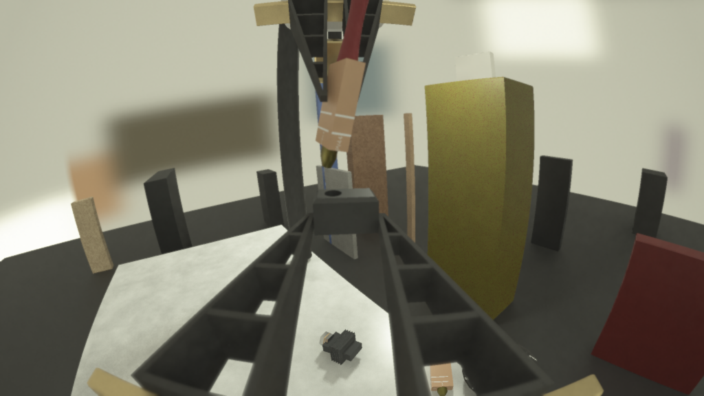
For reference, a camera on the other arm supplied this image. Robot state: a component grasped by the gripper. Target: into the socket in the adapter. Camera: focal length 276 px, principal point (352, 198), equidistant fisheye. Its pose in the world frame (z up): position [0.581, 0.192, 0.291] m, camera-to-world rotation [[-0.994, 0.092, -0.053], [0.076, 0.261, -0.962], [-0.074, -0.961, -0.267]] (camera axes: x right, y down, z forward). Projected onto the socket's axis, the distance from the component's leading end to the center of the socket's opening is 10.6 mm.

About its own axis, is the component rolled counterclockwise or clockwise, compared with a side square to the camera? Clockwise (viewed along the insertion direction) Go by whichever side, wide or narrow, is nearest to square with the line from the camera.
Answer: counterclockwise
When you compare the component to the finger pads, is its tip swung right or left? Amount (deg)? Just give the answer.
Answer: left, 11°
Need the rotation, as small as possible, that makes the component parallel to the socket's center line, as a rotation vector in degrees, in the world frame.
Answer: [4, 11, 0]
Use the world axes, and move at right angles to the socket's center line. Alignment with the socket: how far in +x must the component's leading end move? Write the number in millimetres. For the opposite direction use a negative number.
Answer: -2.8
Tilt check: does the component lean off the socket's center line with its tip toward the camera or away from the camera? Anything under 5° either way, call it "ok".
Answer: ok
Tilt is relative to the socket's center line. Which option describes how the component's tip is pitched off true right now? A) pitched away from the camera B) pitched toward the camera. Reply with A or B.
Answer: A
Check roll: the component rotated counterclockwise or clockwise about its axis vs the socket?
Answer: counterclockwise
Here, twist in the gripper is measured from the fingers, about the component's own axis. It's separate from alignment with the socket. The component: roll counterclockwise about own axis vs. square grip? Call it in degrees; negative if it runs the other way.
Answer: 16
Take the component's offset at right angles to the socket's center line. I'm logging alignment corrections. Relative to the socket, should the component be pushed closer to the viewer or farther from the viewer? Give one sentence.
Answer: It should be pushed closer to the viewer.
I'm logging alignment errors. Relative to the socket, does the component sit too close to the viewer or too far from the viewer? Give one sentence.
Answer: It sits too far from the viewer.
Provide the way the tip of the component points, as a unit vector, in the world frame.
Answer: [0.26, -0.05, -0.96]
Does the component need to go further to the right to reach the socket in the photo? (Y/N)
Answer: Y
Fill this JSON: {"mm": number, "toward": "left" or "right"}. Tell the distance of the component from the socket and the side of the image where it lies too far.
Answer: {"mm": 2.7, "toward": "left"}
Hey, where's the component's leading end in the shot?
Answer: (326, 166)
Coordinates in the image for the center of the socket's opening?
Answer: (333, 193)
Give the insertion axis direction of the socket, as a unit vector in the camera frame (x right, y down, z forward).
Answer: [0.01, 0.97, 0.25]
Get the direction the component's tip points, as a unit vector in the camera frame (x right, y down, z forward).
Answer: [-0.19, 0.94, 0.29]
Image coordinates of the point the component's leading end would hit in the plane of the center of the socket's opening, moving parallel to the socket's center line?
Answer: (327, 188)
